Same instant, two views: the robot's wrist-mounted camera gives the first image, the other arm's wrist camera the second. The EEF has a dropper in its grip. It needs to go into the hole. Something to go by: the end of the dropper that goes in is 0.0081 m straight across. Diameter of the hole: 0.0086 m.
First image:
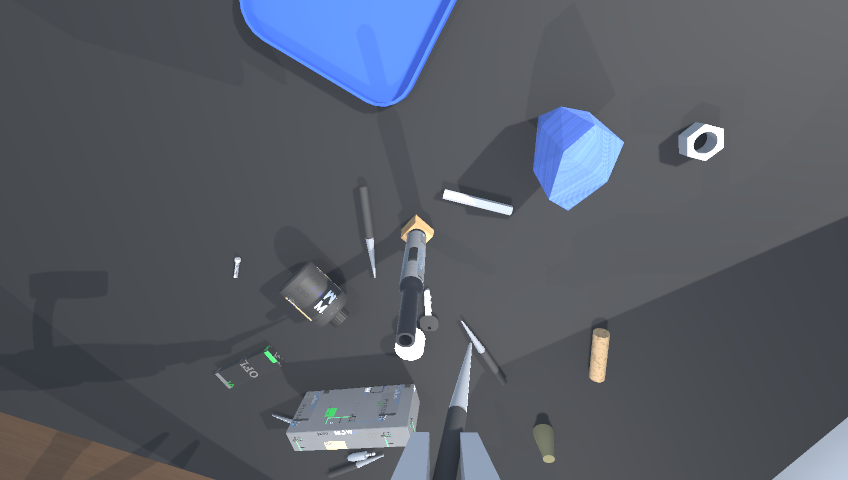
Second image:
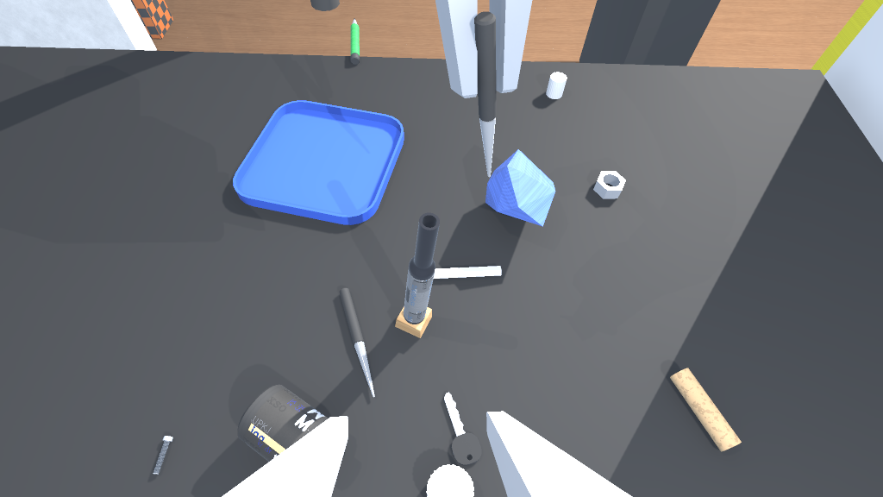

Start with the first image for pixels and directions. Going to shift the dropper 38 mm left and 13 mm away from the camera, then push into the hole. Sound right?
Not yet. Swing the dropper's rear end 12° right and 3° away from the camera, pivoting on its tip. Then make that move, and guide it straight in.
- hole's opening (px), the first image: (405, 340)
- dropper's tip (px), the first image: (470, 343)
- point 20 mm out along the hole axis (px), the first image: (402, 365)
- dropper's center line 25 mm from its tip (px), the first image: (464, 377)
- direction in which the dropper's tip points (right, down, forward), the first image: [0.24, -0.41, 0.88]
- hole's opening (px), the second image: (429, 221)
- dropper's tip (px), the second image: (489, 176)
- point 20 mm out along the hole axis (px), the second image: (432, 200)
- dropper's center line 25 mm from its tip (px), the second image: (488, 145)
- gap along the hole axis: 16 mm
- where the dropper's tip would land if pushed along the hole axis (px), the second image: (483, 192)
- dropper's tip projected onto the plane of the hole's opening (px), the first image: (468, 324)
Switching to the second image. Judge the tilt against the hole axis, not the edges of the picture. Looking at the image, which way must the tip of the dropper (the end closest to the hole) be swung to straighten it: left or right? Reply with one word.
left
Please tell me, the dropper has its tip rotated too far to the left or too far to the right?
Too far to the right.
